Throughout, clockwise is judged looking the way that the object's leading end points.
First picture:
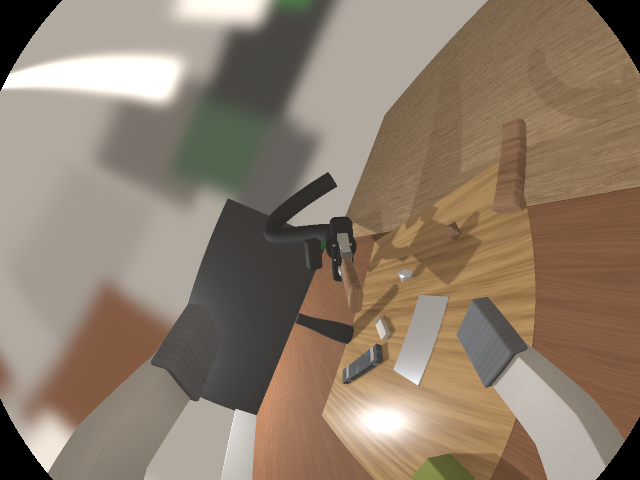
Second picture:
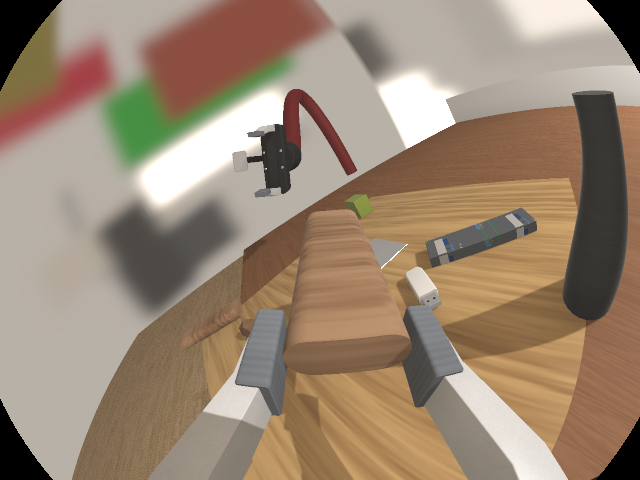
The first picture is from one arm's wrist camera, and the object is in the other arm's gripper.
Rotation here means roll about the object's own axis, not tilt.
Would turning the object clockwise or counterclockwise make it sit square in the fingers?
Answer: Clockwise
